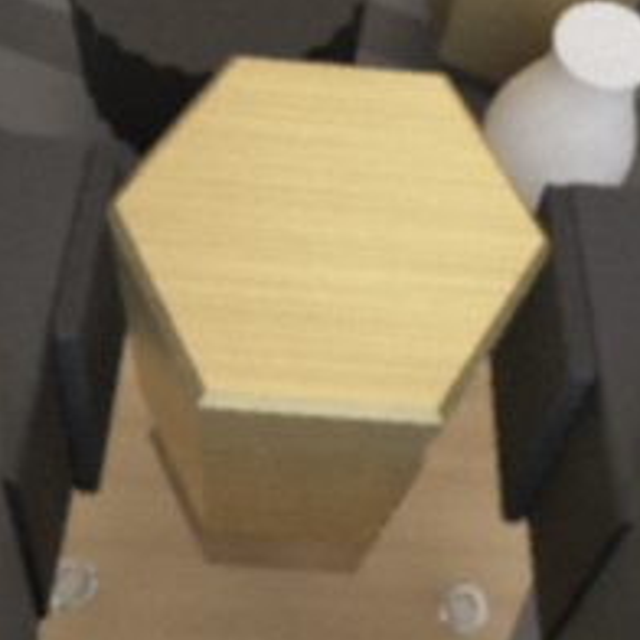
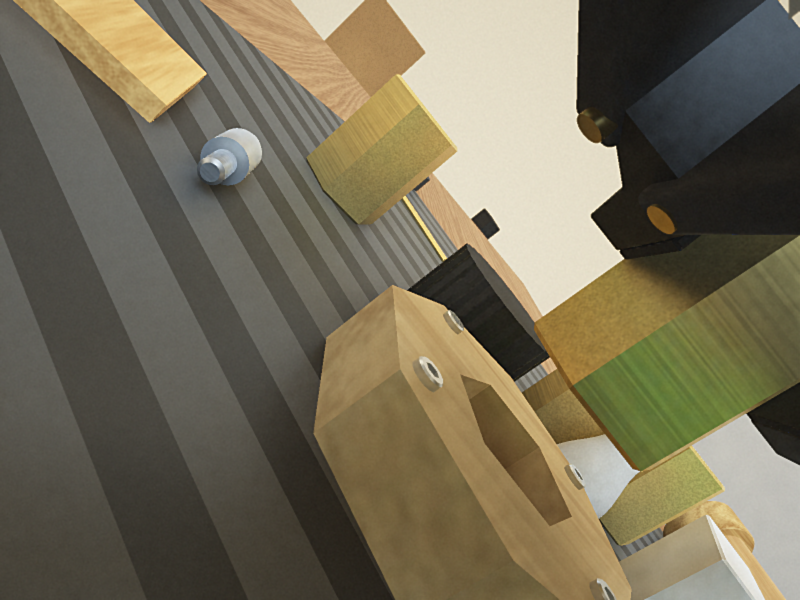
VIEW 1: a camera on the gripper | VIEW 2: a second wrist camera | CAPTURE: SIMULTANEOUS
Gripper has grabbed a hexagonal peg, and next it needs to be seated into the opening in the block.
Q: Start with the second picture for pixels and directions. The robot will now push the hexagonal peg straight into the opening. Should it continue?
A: Yes. It's lined up and straight, so push it straight in.
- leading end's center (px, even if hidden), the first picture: [297, 402]
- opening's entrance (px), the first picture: [289, 444]
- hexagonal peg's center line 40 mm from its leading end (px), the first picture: [327, 247]
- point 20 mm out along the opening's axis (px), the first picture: [299, 394]
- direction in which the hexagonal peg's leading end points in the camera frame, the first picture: [-0.09, 0.42, 0.90]
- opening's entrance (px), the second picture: [515, 445]
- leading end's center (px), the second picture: [588, 398]
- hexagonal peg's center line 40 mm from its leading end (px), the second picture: [786, 270]
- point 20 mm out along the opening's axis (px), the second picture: [602, 389]
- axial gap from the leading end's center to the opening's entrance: 17 mm
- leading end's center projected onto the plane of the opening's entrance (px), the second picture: [515, 445]
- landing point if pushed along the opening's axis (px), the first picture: [289, 444]
